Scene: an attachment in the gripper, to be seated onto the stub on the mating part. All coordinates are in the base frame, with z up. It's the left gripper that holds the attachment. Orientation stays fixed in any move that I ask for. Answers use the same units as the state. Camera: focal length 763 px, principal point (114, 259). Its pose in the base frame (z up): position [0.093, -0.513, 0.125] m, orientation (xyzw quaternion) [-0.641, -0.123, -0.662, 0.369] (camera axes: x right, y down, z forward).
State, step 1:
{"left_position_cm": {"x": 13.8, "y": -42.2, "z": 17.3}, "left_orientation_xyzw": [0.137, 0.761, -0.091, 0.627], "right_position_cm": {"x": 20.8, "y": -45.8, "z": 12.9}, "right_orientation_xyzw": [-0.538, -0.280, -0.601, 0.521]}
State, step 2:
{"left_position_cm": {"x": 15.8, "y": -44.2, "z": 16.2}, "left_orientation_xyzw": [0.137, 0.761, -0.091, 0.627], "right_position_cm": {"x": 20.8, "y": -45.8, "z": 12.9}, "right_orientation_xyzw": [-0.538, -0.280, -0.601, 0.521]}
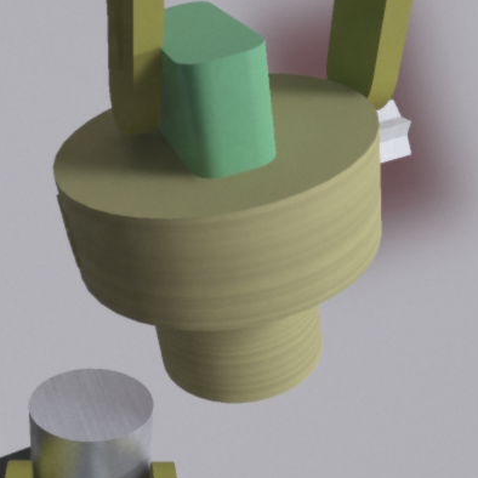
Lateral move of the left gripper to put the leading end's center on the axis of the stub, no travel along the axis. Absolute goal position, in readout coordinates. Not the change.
{"x": 15.6, "y": -43.4, "z": 14.1}
